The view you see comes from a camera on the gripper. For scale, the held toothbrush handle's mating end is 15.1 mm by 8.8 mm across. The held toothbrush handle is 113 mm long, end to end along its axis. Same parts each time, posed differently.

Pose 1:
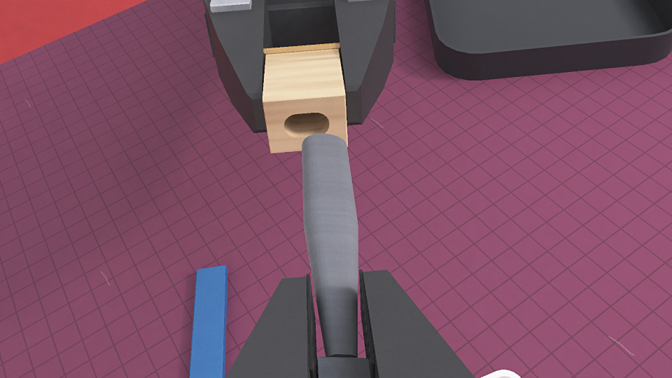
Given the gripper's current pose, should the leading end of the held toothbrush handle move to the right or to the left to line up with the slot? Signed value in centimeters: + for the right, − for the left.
-0.56
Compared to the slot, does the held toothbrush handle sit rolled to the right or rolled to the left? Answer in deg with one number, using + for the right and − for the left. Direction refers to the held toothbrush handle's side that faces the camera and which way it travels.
11
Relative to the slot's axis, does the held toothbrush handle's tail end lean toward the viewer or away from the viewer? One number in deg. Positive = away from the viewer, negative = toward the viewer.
-2
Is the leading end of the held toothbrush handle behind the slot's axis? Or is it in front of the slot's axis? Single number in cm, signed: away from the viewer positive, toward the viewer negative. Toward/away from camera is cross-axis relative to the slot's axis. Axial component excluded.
-0.02
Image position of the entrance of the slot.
(306,125)
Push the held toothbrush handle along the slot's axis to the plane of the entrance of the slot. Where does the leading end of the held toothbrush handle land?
(322,123)

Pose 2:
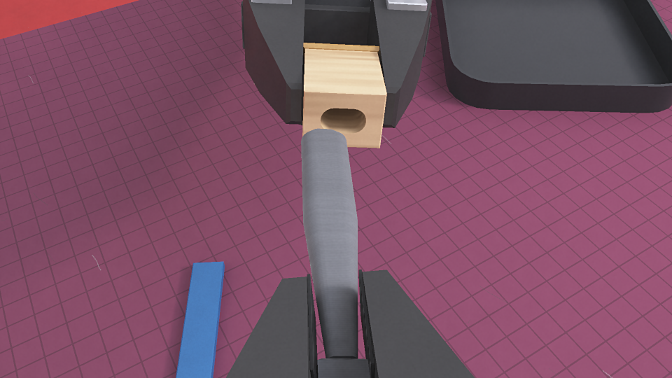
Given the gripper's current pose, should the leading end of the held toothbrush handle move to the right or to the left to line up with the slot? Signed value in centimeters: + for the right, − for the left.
0.71
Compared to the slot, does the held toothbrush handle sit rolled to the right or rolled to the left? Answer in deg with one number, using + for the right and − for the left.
2
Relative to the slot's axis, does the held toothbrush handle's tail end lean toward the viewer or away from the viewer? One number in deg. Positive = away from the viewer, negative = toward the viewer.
2
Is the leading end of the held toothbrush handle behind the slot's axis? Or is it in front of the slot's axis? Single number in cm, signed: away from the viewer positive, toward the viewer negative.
-0.07
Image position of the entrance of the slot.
(343,120)
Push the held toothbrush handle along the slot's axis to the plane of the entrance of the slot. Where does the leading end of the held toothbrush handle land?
(322,120)

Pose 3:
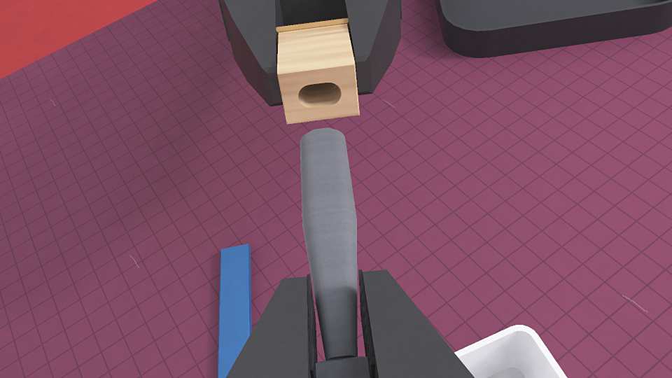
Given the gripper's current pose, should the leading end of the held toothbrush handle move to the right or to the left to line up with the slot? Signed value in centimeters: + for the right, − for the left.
0.04
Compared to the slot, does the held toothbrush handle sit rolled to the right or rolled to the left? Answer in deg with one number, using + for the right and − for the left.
0
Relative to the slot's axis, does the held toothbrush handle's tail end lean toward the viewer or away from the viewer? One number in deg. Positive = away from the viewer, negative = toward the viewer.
0
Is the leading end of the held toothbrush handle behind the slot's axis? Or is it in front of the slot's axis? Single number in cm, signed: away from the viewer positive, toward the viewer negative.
0.01
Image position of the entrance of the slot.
(319,95)
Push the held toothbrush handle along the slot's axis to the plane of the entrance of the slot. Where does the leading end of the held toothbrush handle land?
(318,95)

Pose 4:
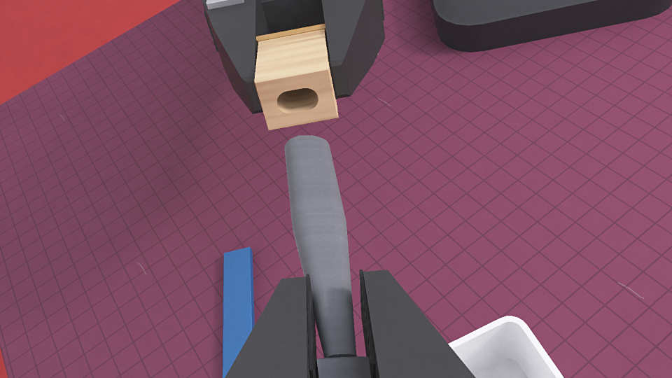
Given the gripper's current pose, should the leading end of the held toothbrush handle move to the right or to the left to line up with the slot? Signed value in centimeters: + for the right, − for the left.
-0.26
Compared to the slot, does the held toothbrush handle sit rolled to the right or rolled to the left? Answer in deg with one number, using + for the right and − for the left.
16
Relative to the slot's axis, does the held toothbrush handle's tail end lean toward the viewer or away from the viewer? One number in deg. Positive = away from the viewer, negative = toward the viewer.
-2
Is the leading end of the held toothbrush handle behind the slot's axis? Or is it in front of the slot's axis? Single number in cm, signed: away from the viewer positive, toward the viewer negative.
-0.23
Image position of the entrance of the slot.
(297,100)
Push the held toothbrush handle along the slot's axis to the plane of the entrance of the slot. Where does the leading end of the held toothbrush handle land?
(304,95)

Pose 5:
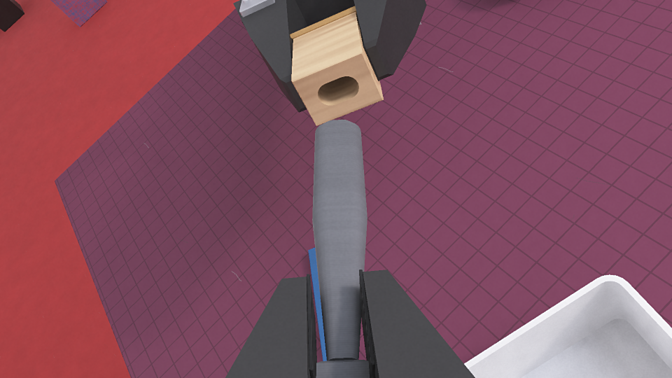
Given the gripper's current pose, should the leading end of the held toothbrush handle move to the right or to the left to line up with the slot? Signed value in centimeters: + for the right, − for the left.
0.11
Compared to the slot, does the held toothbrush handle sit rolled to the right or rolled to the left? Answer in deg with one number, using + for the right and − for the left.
21
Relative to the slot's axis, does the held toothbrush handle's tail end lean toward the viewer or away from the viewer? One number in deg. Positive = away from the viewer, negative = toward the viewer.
1
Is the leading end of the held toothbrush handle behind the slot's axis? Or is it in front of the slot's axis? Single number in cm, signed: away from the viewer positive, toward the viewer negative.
-0.36
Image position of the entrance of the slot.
(338,91)
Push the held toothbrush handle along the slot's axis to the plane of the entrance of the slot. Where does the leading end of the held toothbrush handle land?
(334,82)

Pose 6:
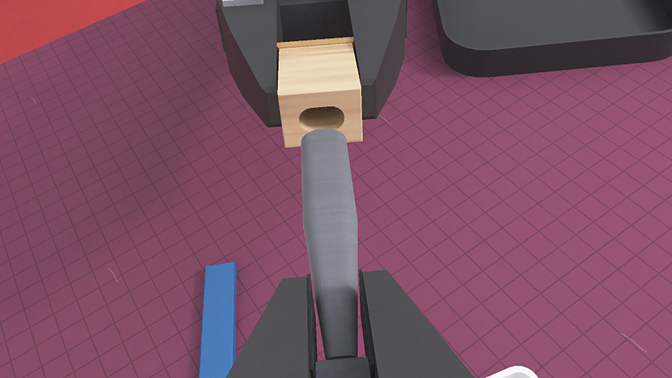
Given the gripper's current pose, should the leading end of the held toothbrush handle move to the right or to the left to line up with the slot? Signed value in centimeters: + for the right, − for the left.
0.00
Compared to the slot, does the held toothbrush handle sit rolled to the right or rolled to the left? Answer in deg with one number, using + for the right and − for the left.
0
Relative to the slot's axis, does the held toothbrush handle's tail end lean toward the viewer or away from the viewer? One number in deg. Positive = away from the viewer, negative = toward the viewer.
0
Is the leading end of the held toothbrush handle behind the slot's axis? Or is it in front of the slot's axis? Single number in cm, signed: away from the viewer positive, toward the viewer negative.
0.00
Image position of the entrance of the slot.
(321,119)
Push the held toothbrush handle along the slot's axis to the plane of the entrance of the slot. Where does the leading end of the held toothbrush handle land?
(321,119)

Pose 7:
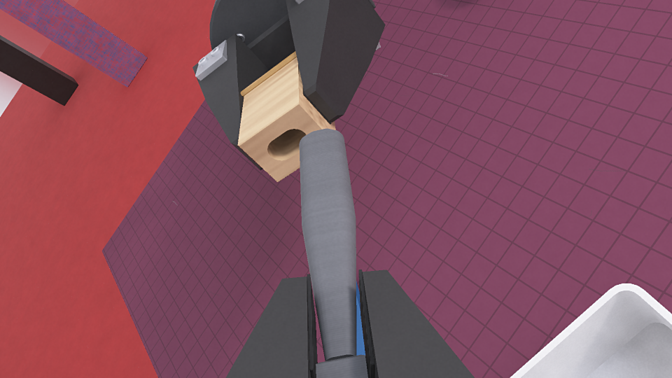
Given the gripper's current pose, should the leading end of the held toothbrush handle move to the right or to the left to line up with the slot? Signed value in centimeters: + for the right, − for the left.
-1.17
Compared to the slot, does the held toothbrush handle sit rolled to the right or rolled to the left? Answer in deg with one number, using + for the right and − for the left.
24
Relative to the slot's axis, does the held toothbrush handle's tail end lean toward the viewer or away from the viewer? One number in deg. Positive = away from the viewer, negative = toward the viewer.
0
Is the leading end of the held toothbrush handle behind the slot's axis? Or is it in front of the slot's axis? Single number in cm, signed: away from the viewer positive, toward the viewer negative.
-1.05
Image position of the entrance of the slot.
(287,145)
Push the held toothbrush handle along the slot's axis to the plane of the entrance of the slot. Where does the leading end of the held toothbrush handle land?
(319,119)

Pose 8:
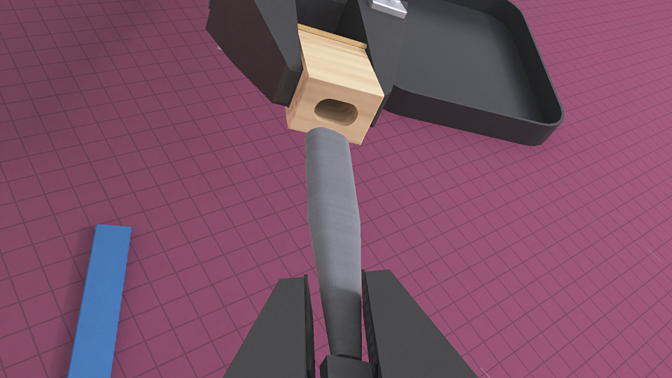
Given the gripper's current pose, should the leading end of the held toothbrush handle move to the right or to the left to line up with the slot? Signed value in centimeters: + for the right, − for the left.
0.54
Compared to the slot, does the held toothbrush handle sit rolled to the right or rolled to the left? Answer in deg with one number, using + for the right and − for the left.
2
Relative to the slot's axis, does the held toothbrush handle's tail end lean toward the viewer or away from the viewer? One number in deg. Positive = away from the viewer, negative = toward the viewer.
-3
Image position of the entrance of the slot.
(336,112)
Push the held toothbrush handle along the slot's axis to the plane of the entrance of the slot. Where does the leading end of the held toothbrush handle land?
(321,115)
